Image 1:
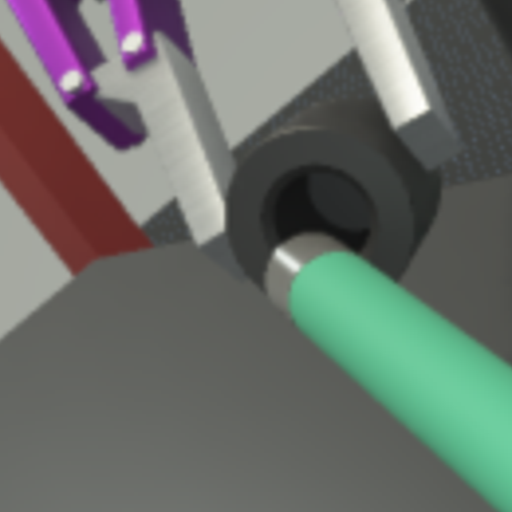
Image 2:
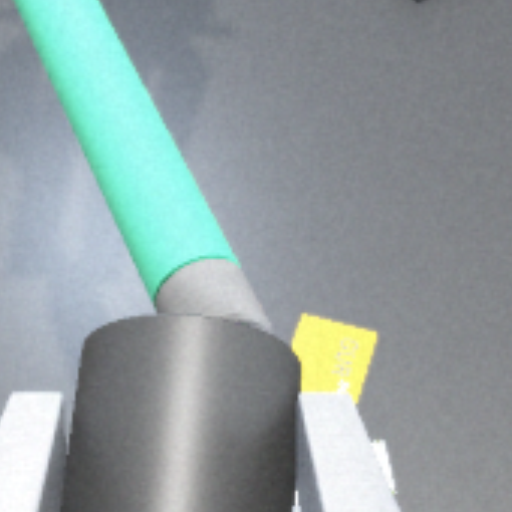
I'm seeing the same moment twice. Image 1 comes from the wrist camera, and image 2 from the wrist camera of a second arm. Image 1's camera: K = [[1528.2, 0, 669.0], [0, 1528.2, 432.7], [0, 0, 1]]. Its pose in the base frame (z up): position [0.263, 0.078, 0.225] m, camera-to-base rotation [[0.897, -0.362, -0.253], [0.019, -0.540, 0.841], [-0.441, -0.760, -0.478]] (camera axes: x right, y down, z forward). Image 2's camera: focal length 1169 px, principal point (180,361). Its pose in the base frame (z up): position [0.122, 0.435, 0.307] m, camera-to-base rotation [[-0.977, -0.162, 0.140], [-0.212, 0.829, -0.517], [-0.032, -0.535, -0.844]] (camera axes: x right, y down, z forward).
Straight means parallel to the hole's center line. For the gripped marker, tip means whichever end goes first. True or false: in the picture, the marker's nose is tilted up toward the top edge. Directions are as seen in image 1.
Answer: True
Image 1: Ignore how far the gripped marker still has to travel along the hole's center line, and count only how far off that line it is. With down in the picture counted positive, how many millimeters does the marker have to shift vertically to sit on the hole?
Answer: -8.9 mm
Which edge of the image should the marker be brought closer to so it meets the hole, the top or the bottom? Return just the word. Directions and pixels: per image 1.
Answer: top
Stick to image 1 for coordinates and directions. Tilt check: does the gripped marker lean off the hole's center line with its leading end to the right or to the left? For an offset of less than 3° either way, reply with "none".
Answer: left
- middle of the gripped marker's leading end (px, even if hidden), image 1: (309,276)
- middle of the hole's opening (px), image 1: (320,223)
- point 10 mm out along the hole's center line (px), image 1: (308,236)
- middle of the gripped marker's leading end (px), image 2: (228,351)
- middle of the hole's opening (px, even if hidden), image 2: (191,359)
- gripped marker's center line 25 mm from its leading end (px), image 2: (179,250)
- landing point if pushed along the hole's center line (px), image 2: (226,378)
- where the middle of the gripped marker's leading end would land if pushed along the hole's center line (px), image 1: (314,269)
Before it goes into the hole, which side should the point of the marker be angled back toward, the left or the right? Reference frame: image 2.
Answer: It should be angled back toward the left.
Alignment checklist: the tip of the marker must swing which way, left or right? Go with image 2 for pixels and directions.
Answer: left
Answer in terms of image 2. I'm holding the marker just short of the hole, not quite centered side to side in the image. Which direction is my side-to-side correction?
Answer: Leftward.
